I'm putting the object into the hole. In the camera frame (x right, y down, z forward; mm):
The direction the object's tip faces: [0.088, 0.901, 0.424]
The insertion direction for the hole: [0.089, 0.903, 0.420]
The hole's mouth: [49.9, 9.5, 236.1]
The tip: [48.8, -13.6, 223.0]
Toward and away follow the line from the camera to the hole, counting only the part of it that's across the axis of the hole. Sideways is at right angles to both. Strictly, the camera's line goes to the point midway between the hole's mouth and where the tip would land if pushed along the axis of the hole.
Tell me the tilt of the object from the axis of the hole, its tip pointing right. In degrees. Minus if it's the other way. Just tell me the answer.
0

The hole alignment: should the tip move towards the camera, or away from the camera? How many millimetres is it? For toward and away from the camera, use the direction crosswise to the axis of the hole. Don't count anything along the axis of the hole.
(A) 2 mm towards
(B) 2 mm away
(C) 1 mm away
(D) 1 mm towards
B

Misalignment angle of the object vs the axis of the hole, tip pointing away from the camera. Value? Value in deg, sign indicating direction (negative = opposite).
0

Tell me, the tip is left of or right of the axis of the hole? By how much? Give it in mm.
Right, 2 mm
